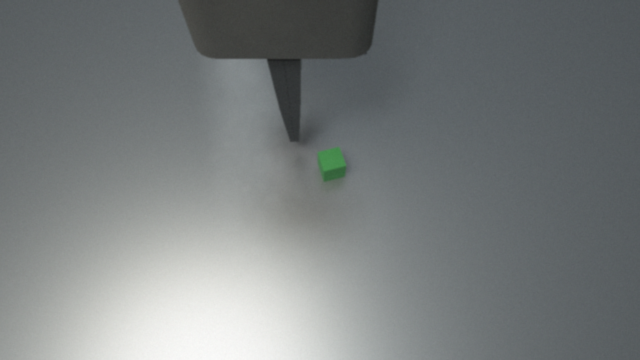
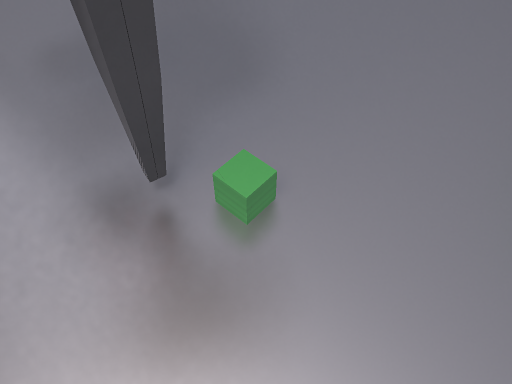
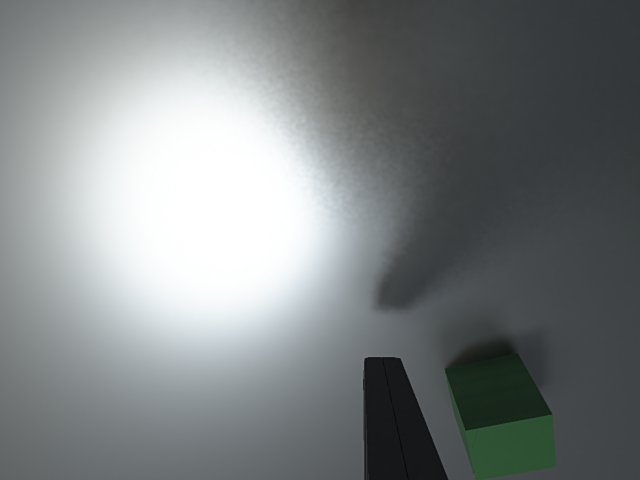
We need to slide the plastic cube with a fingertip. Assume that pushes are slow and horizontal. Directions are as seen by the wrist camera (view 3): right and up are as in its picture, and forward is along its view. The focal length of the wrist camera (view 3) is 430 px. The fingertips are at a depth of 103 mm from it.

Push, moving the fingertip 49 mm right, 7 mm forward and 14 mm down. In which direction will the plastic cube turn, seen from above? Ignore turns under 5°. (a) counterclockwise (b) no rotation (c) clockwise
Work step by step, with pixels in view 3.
The push goes from [380, 364] to [568, 409].
In view 3, it goes mostly right.
The center of mass is at [497, 415]. Projected to the push's height, it's at [504, 431].
The push's line passes above the center of mass.
Pushing right, above the center of mass, turns it clockwise.
Answer: c
